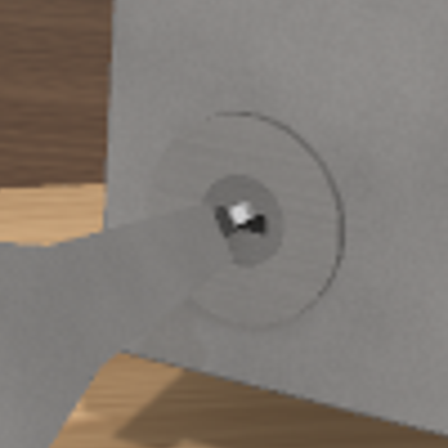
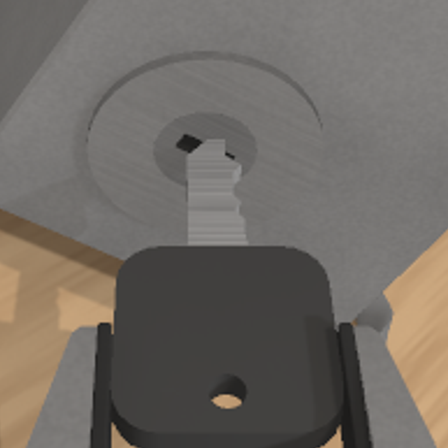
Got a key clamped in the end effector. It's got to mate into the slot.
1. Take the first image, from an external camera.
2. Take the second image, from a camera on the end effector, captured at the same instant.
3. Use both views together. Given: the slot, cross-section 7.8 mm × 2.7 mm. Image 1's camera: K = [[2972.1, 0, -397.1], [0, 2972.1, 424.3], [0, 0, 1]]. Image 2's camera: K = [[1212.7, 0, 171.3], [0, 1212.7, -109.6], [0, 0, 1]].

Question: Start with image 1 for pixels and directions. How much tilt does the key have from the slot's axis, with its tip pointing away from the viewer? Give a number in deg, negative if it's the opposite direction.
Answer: 0

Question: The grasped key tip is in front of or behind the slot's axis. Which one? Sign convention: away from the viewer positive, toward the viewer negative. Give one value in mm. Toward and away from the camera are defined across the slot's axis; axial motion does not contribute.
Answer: -1.4

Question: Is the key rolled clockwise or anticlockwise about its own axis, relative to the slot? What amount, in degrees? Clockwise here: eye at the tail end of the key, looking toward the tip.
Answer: Anticlockwise, 32°

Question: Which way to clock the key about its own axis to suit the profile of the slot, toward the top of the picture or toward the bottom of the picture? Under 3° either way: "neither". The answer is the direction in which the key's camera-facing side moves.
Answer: Down
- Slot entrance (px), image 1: (241, 220)
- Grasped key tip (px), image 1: (245, 211)
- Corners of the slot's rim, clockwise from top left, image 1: (218, 206), (266, 216), (265, 235), (217, 224)
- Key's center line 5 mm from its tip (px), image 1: (227, 219)
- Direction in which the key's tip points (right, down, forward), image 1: [0.66, -0.29, 0.69]
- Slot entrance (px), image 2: (205, 151)
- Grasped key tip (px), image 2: (215, 146)
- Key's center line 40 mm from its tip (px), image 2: (227, 423)
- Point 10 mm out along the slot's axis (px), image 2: (207, 208)
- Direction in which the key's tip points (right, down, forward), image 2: [0.00, -0.52, 0.85]
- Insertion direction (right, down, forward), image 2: [0.00, -0.52, 0.85]
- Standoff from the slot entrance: 0.2 mm
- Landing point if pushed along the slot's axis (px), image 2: (215, 145)
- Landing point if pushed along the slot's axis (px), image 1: (246, 210)
